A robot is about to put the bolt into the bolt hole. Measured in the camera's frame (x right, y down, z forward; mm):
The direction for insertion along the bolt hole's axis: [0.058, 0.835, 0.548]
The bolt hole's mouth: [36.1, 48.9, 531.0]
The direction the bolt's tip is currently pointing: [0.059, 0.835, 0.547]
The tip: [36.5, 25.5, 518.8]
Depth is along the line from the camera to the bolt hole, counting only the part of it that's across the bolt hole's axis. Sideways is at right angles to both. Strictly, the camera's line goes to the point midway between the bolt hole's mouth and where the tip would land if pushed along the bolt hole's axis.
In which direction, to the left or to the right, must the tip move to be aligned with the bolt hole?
Left
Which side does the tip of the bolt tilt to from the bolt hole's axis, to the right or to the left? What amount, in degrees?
0°
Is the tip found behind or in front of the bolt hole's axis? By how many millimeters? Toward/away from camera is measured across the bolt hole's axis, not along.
2.7 mm behind
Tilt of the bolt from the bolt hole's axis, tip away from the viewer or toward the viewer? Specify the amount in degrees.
0°
